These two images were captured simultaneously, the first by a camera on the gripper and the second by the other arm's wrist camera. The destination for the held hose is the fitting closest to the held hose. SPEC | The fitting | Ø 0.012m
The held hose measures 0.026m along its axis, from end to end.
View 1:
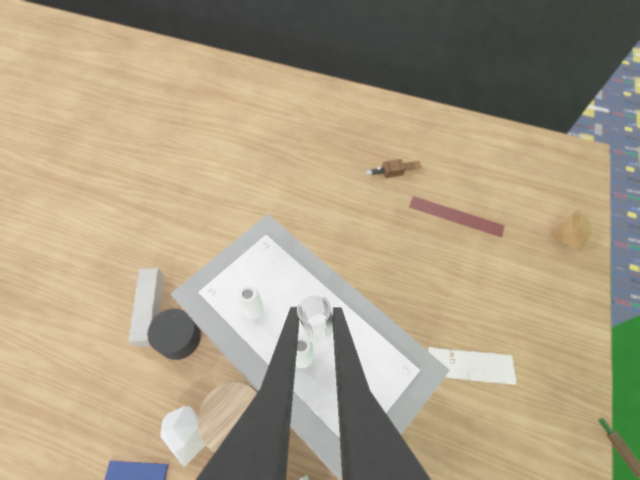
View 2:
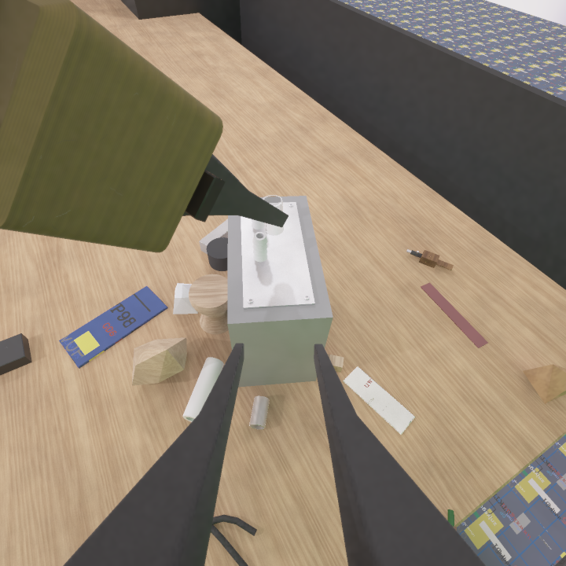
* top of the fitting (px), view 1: x=300, y=345
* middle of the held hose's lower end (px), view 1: x=318, y=327
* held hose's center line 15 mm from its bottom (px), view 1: x=316, y=317
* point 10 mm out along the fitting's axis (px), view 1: x=300, y=340
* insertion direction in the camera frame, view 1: [-0.01, 0.49, 0.87]
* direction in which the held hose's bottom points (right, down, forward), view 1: [0.08, 0.48, 0.87]
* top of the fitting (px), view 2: x=259, y=235
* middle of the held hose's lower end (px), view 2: x=274, y=229
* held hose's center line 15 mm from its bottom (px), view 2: x=273, y=213
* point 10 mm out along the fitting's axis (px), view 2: x=259, y=226
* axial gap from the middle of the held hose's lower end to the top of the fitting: 7.2 mm
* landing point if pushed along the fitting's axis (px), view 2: x=274, y=236
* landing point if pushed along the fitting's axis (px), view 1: x=318, y=331
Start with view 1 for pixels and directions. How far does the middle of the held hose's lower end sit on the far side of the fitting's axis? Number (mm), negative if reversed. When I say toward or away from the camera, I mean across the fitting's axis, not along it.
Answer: 6.7
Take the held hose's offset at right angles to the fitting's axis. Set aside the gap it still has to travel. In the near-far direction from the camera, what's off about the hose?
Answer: It's too far from the camera.
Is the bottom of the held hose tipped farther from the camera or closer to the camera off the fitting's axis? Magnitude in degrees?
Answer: 0 degrees
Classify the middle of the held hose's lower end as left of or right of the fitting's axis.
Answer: right
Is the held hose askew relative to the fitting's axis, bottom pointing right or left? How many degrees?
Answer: 5 degrees right
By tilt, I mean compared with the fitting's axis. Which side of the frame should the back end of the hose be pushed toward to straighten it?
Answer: Right
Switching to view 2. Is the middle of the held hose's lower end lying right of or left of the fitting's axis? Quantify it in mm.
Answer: 11.2 mm right
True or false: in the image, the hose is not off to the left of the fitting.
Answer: True
